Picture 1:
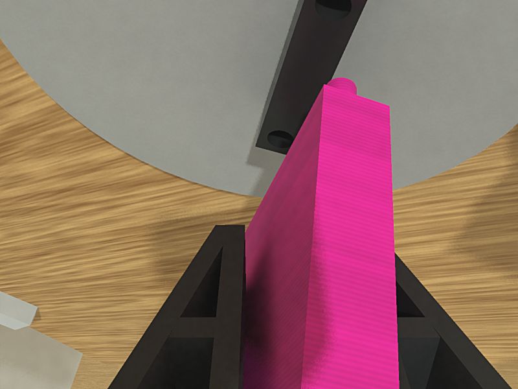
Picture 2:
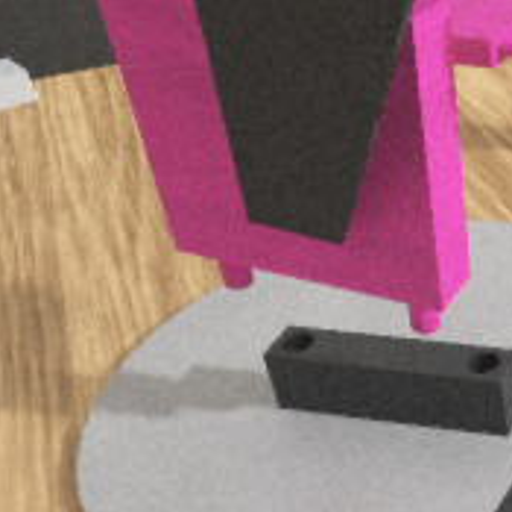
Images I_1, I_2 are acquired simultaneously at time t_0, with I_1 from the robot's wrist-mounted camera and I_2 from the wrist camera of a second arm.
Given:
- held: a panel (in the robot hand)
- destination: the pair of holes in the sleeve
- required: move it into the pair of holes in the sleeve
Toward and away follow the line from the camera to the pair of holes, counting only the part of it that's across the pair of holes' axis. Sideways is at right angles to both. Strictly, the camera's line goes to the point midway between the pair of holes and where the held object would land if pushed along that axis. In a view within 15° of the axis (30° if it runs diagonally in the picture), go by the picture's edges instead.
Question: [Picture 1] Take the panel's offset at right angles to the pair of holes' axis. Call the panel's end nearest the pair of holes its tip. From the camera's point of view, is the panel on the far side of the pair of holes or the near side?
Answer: The far side
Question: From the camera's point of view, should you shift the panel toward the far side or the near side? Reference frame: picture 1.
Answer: The near side
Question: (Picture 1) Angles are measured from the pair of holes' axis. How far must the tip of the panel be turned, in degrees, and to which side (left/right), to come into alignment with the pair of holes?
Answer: 2.6 degrees, right
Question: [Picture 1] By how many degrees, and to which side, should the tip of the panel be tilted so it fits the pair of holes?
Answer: 2.6° to the right
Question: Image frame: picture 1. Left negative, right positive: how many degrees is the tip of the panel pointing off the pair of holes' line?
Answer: -2.6°
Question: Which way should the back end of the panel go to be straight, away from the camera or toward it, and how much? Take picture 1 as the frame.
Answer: Away from the camera, 4.7 degrees.
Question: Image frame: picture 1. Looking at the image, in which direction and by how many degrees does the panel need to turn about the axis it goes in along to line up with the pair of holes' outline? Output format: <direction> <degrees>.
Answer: counterclockwise 4.6
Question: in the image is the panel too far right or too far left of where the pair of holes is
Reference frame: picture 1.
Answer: too far right
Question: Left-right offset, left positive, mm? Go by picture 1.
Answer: -2.3 mm
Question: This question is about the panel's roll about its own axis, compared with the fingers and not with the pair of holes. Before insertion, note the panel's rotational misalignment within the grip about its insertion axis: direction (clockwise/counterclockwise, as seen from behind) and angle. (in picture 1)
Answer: Clockwise, 17.1°
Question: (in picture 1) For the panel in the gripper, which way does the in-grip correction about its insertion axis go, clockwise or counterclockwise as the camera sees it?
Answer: counterclockwise
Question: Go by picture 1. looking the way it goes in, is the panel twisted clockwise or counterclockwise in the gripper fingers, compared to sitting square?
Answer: clockwise
